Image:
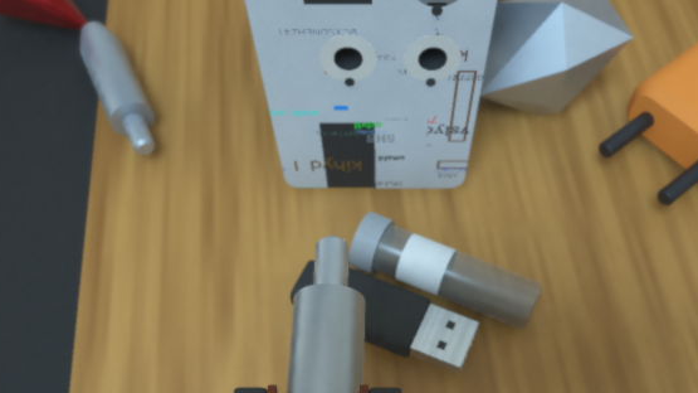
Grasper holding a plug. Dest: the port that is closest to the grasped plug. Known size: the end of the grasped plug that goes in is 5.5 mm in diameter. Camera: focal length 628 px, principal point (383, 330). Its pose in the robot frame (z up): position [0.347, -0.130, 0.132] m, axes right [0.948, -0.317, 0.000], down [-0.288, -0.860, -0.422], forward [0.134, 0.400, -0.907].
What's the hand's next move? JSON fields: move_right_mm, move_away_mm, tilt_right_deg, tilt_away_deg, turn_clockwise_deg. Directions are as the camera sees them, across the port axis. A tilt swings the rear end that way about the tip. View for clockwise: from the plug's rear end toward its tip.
{"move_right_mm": 1.4, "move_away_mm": 1.9, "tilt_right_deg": 0, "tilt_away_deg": 0, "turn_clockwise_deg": 0}
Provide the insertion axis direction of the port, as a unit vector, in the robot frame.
[0.32, 0.95, 0.00]
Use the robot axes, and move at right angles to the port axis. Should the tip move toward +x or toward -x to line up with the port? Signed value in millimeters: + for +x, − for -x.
1.2
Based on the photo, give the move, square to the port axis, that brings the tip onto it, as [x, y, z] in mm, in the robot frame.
[1.2, -0.4, -2.0]
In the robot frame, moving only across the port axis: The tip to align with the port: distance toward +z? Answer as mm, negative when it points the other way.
-2.0
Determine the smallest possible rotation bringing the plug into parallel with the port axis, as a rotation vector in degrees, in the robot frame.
[1, 0, 0]
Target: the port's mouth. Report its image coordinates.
(348, 58)
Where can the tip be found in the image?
(332, 242)
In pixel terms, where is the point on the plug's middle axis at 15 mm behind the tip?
(328, 324)
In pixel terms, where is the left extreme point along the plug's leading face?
(321, 241)
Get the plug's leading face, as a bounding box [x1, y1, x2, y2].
[321, 236, 344, 248]
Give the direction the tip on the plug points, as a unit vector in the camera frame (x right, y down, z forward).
[0.01, -0.90, 0.43]
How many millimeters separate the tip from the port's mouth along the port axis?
44.1 mm
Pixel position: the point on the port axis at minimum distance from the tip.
(341, 249)
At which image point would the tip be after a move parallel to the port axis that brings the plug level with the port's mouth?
(341, 50)
